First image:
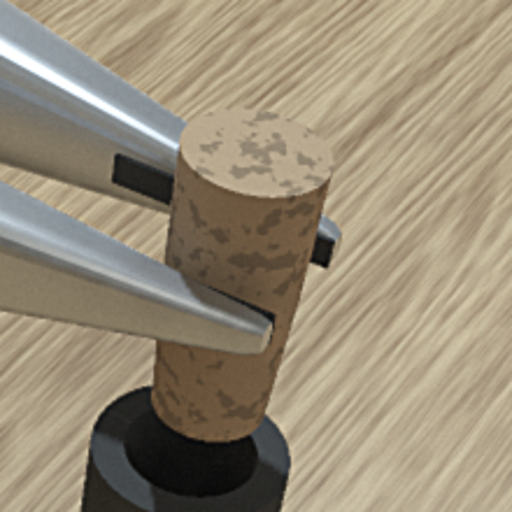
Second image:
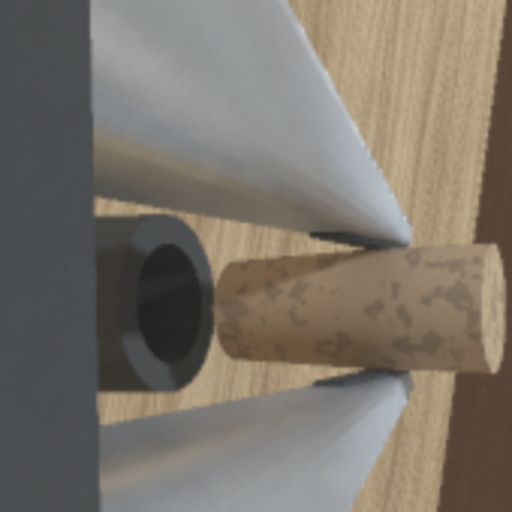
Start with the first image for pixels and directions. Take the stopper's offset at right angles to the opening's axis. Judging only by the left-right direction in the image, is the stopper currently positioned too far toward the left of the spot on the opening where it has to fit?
No
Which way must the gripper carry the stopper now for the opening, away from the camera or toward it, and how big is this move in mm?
Away from the camera, 1.6 mm.
